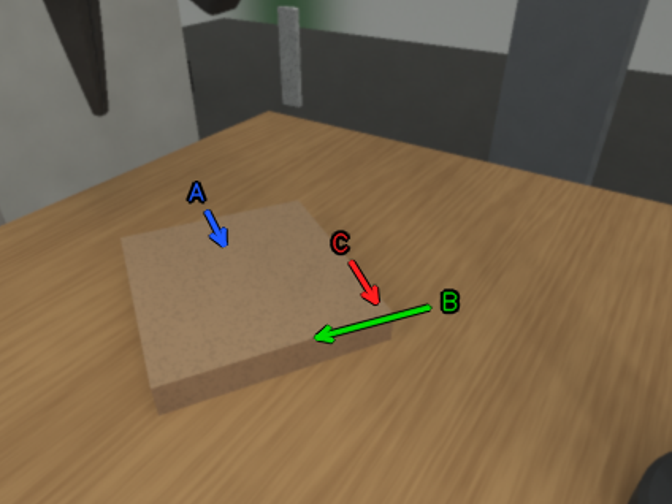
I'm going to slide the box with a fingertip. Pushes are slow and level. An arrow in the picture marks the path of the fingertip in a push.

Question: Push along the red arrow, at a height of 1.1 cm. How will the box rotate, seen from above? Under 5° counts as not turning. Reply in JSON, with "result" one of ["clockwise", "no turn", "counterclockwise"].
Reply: {"result": "no turn"}
